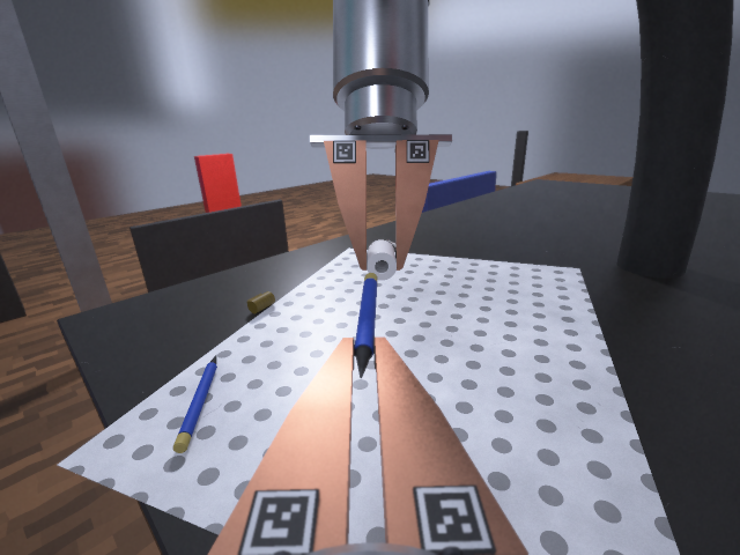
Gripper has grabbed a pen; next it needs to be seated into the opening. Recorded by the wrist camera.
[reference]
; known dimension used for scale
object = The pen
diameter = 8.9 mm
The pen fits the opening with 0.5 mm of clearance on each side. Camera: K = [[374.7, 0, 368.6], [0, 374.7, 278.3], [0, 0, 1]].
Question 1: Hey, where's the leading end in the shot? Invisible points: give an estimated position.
[371, 278]
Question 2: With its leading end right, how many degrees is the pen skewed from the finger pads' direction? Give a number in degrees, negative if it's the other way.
4
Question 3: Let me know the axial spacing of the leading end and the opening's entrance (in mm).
20.3 mm
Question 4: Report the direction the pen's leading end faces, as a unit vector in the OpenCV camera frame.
[0.04, -0.37, 0.93]
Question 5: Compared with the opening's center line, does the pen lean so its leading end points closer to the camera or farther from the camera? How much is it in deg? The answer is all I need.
farther, 2 degrees
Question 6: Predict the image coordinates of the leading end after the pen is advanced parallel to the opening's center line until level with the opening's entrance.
[371, 267]
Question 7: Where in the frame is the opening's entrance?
[381, 266]
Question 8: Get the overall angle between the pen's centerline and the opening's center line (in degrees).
3 degrees
